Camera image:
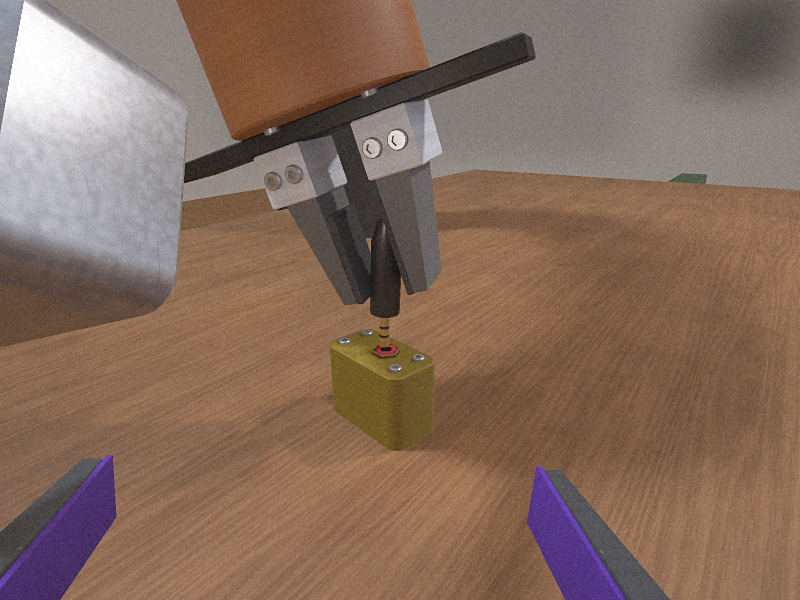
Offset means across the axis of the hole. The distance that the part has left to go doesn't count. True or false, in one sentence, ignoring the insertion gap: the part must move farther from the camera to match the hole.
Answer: False, it must not move farther from the camera.
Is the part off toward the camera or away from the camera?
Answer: away from the camera
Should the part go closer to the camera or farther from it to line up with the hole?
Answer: Closer
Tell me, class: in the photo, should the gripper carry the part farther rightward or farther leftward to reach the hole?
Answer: It should carry it farther rightward.
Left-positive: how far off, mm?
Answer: 0.8 mm
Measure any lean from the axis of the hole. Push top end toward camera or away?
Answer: away
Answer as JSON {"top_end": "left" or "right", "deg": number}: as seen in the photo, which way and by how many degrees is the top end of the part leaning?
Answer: {"top_end": "right", "deg": 3}
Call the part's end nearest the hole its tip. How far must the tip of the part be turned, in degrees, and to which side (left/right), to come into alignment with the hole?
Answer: 3 degrees, right
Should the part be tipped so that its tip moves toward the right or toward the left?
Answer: Its tip should move toward the right.
